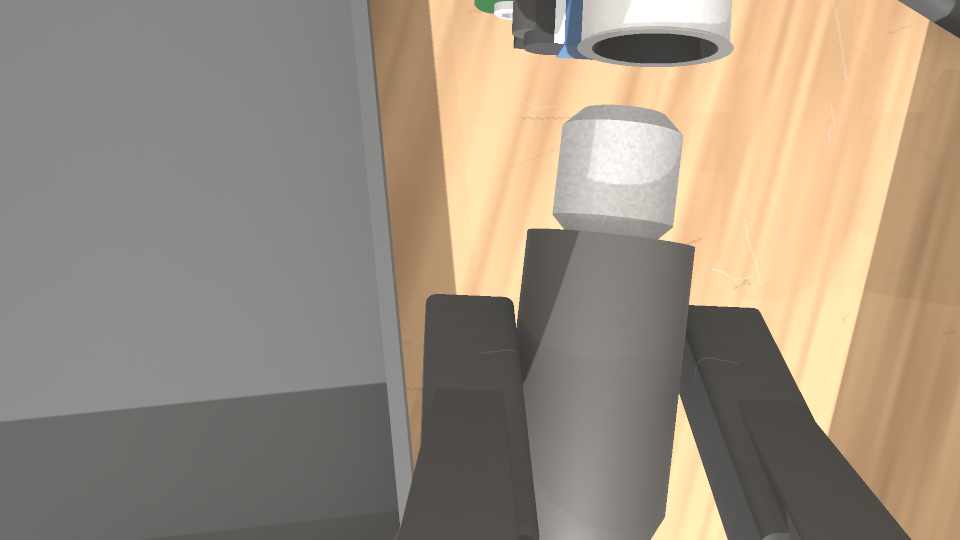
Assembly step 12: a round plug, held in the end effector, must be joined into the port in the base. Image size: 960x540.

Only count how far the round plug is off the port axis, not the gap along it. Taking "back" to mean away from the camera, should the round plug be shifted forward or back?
back
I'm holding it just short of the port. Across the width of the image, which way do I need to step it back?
To the right.
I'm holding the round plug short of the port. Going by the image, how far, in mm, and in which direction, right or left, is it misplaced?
3.0 mm, left
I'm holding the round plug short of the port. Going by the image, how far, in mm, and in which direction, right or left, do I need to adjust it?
3.0 mm, right
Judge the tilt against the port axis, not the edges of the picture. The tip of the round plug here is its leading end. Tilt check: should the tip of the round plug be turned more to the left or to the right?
left
